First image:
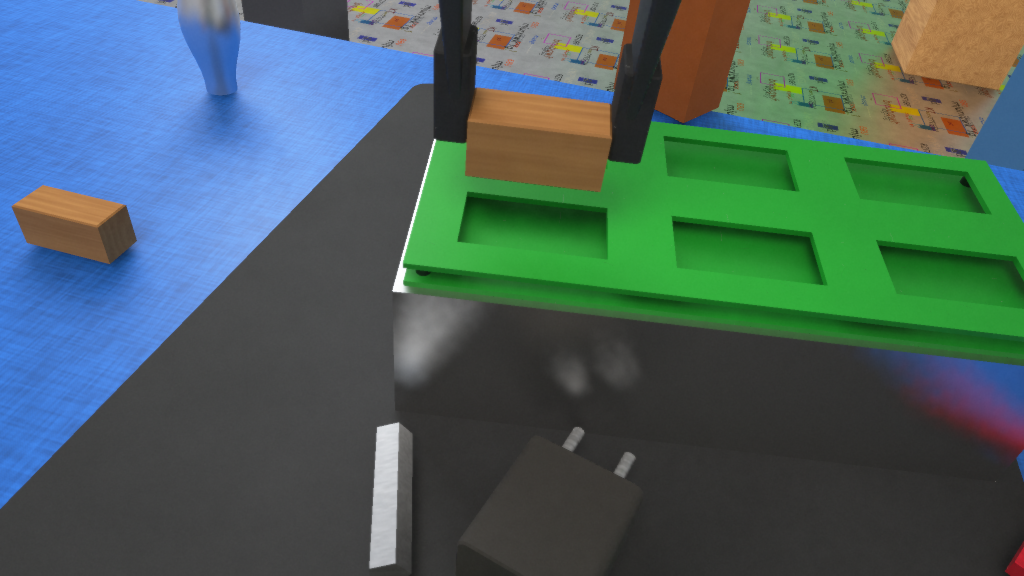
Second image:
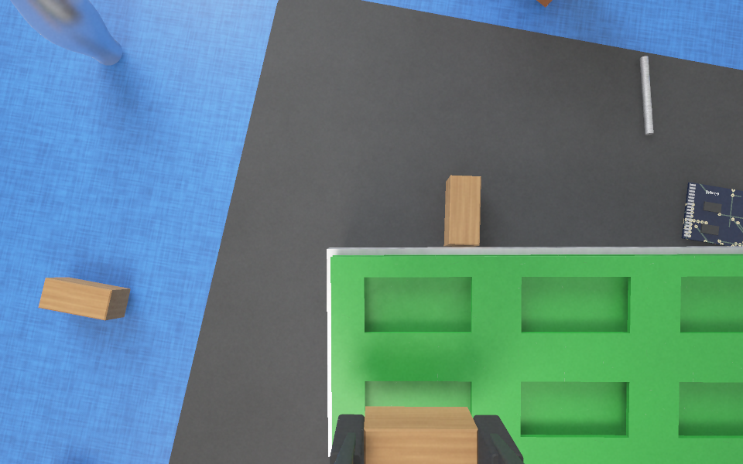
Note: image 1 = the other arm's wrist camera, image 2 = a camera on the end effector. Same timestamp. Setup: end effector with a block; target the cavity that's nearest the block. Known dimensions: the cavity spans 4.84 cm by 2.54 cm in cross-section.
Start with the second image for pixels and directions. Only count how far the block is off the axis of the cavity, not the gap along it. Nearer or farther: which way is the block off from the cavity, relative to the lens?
Nearer
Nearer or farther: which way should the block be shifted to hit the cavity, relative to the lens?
Farther
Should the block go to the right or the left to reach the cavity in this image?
The right
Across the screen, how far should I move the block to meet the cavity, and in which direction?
2 mm to the right
